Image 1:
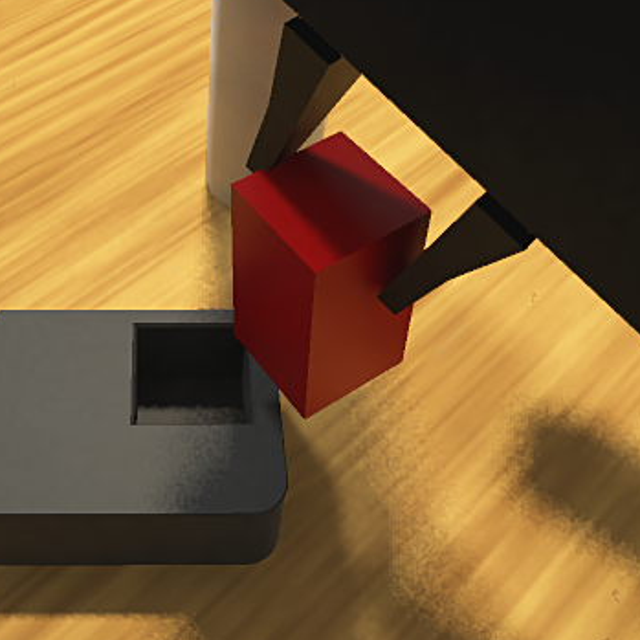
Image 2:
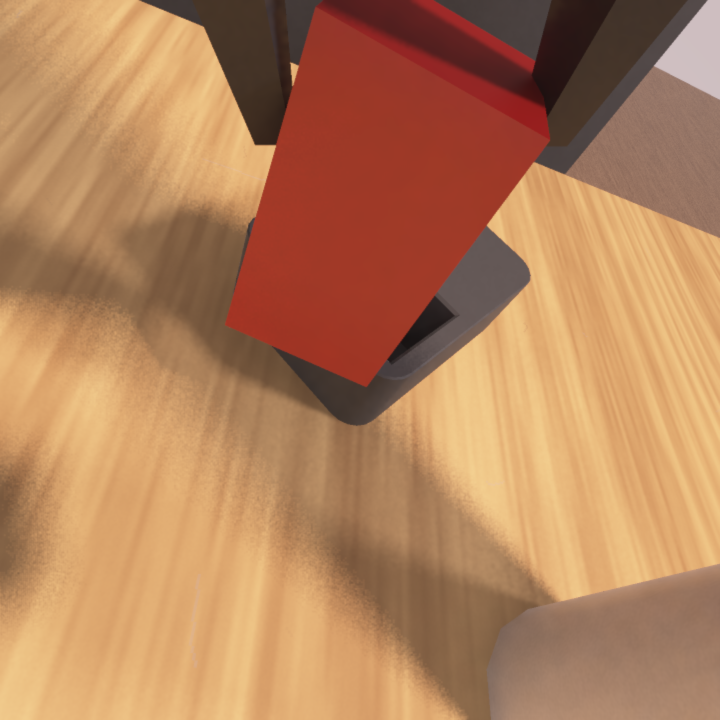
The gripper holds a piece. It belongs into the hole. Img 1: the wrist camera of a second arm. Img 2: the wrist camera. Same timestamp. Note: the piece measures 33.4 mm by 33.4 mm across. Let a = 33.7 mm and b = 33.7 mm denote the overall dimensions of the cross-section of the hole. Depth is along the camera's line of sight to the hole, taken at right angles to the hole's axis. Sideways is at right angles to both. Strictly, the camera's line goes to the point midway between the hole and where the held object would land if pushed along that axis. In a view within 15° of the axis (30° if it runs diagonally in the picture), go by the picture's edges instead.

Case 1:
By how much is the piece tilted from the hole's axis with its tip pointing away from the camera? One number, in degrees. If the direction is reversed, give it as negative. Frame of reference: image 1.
1

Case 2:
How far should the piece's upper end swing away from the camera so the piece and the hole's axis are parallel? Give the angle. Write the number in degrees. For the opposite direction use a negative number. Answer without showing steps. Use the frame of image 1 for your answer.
1

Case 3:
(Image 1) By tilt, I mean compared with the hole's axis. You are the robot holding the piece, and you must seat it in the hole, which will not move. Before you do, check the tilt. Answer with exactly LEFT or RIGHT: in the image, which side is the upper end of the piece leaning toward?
LEFT

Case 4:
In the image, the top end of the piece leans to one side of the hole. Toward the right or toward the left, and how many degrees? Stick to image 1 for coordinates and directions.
Toward the left, 4°

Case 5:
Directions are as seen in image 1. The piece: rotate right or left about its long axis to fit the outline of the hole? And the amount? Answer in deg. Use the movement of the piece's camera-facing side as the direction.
31° left

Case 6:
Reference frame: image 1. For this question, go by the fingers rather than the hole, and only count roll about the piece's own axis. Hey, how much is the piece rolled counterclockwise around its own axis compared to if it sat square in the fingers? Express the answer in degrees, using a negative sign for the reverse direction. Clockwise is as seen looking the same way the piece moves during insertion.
-14

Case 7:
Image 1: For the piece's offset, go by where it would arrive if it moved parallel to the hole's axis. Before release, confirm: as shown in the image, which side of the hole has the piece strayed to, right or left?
Right

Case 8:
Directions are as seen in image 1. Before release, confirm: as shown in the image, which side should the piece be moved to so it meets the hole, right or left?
Left
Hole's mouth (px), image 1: [192, 371]
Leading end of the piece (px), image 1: [316, 347]
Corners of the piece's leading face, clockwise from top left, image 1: [233, 334], [327, 283], [402, 361], [304, 420]
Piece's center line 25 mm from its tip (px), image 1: [321, 292]
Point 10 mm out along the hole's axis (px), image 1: [193, 351]
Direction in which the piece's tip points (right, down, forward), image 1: [0.07, 0.70, 0.72]
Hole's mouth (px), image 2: [388, 296]
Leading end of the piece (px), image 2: [317, 307]
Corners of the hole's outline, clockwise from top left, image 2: [313, 277], [385, 243], [456, 313], [391, 360]
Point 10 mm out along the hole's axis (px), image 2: [401, 274]
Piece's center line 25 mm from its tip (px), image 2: [356, 227]
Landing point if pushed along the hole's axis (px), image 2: [302, 340]
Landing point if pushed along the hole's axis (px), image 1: [311, 376]
